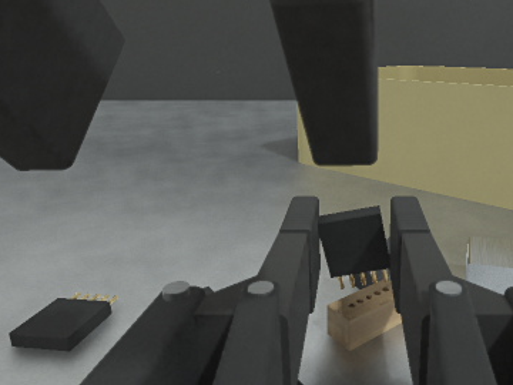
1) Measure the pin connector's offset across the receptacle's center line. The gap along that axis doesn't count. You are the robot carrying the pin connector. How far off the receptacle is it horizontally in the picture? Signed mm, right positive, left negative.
-1.5 mm

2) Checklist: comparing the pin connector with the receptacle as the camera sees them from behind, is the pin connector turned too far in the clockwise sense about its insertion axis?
Yes

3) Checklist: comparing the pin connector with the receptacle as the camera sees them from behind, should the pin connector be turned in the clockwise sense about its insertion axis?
No

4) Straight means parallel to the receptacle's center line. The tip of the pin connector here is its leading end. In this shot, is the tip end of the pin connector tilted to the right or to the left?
It's tilted to the right.

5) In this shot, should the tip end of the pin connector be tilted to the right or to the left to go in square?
It should be tilted to the left.

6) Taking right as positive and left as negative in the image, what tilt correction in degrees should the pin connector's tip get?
-10°

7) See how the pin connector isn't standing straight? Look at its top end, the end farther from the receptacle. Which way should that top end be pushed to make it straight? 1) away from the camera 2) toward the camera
1

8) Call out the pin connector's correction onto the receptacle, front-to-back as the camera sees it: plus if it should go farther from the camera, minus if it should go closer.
-3.0 mm

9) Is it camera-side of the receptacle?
No.
